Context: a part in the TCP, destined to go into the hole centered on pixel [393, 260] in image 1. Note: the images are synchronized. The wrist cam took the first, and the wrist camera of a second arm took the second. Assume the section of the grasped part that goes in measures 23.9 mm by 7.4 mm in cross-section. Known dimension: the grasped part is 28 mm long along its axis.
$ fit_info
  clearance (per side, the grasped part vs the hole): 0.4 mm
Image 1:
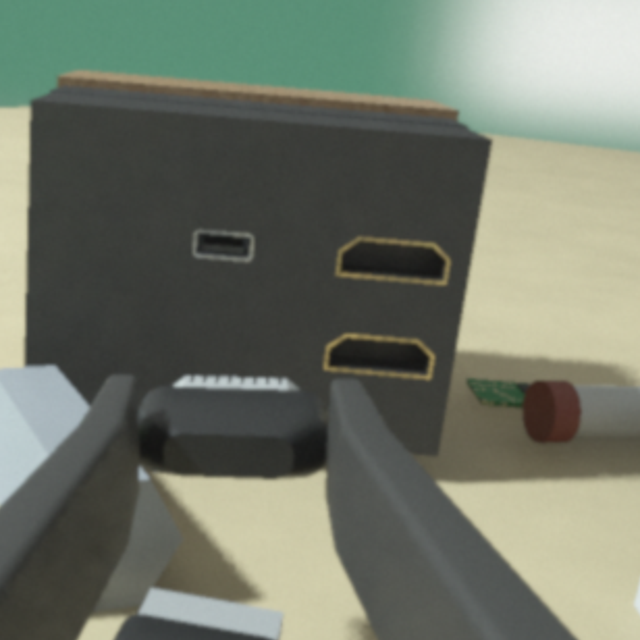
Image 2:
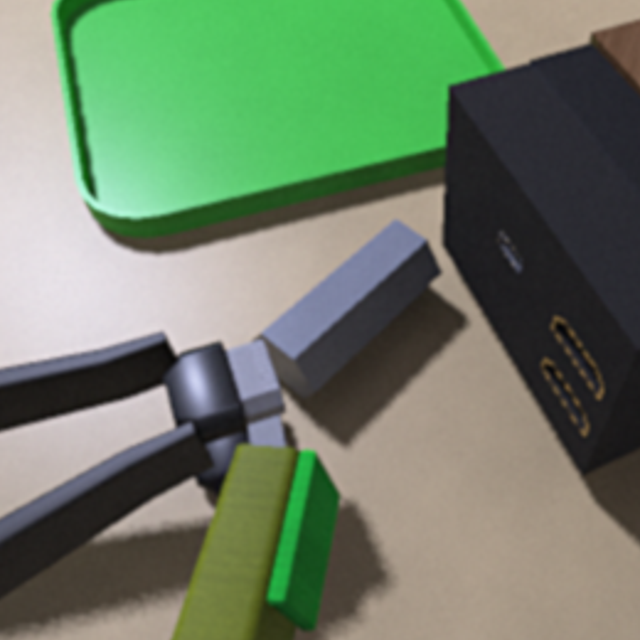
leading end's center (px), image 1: (236, 398)
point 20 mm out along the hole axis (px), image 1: (406, 280)
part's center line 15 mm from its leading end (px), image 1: (232, 426)
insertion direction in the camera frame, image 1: [0.04, -0.34, 0.94]
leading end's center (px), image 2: (273, 371)
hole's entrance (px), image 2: (577, 354)
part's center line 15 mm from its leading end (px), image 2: (220, 388)
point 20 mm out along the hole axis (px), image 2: (515, 380)
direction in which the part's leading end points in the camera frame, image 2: [0.91, -0.28, 0.32]
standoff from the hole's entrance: 77.5 mm
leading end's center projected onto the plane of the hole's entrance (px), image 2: (513, 281)
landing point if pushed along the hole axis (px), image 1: (236, 288)

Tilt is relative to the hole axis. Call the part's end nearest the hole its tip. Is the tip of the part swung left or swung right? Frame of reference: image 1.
It's swung right.

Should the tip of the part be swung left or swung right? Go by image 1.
It should be swung left.

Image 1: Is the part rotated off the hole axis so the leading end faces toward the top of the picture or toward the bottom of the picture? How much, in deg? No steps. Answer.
3° down

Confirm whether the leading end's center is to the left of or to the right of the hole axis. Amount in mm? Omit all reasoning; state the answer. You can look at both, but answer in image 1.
36.6 mm left

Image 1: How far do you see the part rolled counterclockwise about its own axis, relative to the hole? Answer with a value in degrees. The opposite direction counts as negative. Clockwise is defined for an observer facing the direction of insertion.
4

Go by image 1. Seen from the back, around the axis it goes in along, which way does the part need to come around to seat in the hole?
Clockwise

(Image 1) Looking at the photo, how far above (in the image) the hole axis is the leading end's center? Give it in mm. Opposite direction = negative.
-7.1

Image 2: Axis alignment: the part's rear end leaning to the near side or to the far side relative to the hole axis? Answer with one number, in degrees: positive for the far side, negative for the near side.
-1

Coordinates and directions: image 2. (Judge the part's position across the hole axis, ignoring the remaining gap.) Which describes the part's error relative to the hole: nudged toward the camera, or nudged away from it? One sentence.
It's nudged away from the camera.
